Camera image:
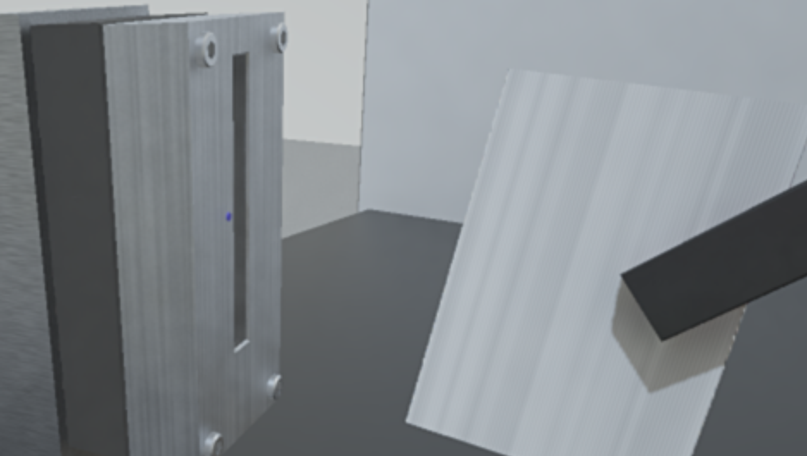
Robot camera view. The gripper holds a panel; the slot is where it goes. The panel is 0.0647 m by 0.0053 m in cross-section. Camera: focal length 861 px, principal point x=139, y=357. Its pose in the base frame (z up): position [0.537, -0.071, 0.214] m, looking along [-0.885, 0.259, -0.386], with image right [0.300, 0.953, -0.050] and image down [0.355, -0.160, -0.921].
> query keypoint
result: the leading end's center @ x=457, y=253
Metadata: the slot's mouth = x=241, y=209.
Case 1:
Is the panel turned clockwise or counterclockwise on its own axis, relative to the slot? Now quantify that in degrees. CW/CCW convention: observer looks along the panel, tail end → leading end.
Clockwise, 16°
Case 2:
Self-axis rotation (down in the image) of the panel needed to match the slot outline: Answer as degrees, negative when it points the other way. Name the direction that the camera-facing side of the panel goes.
16
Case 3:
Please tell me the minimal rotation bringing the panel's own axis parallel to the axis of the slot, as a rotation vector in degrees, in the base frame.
[5, -5, 3]
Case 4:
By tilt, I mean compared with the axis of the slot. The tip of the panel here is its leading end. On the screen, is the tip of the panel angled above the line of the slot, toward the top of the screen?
Yes
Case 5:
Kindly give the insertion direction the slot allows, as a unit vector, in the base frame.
[-0.75, -0.66, 0.00]
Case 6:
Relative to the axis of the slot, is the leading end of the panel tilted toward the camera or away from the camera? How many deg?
Away, 1°
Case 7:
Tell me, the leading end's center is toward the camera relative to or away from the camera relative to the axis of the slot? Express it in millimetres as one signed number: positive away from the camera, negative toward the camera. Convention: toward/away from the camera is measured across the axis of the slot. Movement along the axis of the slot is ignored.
-18.3
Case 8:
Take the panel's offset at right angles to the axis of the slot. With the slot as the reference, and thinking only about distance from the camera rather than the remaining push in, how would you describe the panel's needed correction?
Further from the camera
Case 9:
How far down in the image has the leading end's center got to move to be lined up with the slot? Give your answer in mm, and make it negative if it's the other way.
-4.9
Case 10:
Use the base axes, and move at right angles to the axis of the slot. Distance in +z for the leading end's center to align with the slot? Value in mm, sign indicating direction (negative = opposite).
-0.1
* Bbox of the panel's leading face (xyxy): [405, 68, 512, 421]
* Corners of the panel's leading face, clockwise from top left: x=508, y=68, x=512, y=74, x=412, y=418, x=405, y=421
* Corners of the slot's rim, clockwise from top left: x=233, y=56, x=248, y=54, x=248, y=339, x=235, y=350
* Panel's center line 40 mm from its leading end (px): x=709, y=310
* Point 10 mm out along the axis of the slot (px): x=282, y=213
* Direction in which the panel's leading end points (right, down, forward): [-0.83, -0.29, 0.48]
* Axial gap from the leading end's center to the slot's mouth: 51.9 mm
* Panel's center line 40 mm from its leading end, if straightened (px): x=717, y=278
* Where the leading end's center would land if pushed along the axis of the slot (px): x=203, y=228
